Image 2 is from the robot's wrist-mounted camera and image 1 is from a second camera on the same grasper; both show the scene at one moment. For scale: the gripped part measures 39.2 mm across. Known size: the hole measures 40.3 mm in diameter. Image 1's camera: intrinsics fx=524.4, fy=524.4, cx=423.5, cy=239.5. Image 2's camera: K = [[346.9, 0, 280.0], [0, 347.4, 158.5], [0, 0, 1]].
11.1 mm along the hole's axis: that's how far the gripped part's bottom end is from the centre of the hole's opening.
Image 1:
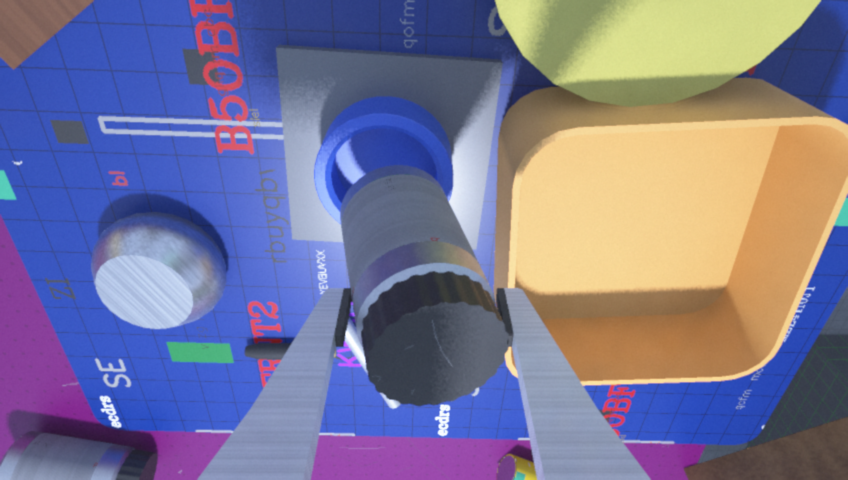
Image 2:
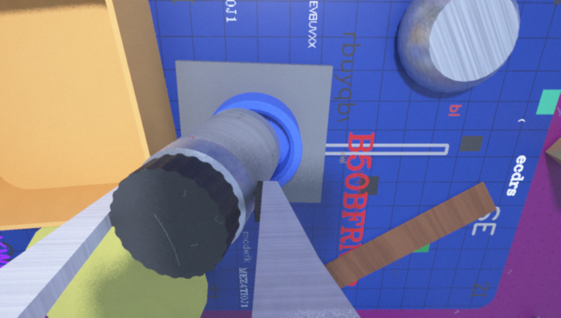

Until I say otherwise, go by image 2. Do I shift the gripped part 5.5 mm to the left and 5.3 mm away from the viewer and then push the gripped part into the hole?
Not yet. That move goes the wrong way. Swing the gripped part's rear end 12° to the right, pivoting on its leading end. Shift the gripped part 5.5 mm to the right and 5.3 mm away from the viewer. Then slide it straight in.
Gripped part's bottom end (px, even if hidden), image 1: [393, 211]
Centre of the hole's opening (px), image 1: [384, 181]
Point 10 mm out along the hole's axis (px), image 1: [382, 194]
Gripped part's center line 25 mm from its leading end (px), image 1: [405, 250]
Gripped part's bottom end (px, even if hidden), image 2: [241, 146]
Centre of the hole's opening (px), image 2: [252, 150]
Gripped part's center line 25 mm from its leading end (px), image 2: [223, 166]
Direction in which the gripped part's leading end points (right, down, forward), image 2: [0.20, -0.36, 0.91]
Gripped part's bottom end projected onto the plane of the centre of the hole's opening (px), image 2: [243, 139]
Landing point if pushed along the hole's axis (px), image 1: [395, 196]
